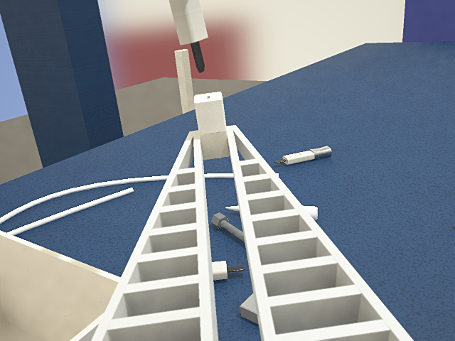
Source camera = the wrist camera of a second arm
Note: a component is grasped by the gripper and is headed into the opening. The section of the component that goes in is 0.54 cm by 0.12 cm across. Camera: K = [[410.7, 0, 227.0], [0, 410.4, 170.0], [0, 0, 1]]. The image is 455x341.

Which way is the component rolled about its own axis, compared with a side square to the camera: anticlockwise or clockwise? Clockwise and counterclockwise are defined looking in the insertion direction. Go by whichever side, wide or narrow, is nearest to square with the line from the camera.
Clockwise
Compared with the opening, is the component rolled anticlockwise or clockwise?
Clockwise
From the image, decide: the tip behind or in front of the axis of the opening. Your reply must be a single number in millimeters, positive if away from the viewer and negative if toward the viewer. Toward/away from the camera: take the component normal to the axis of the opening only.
-2.3
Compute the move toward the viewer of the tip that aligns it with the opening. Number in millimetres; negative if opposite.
-2.3
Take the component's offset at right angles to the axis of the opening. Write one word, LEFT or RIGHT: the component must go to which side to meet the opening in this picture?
RIGHT
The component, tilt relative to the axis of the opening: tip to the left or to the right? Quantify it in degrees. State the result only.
Right, 6 degrees
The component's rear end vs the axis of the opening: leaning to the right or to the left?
Left
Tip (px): x=201, y=71
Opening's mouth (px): x=208, y=97
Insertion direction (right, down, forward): [0.12, 0.92, 0.38]
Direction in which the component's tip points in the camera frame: [0.22, 0.90, 0.37]
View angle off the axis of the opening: 78 degrees
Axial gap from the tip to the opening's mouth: 10.6 mm
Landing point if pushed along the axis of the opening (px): x=205, y=98
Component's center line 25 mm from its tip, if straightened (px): x=191, y=3
